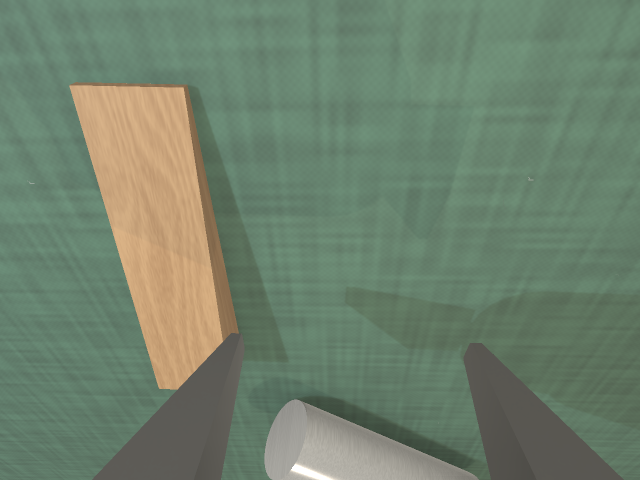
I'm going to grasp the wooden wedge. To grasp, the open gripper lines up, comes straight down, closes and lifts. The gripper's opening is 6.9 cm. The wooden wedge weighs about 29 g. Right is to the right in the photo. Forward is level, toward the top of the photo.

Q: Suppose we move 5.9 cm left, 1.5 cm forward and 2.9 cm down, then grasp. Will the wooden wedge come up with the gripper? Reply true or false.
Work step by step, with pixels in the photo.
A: Open fingertips: (89, 240) and (284, 247)
Their height above the table: 0.6 cm
Way in: clear.
The fingers overlap it by 0.7 cm from their tips.
Width at the pads: 3.1 cm
Once gripped, the pads press on it head-on.
Weight: about 29 g
Center of mass: (183, 293), 2.3 cm horizontally from the middle of where it's gripped
The pads can hold that.
Answer: true

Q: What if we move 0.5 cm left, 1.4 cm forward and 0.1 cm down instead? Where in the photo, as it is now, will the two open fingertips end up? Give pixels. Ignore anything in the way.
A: (220, 307) and (461, 316)

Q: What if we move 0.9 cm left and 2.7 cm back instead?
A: (227, 386) and (420, 394)
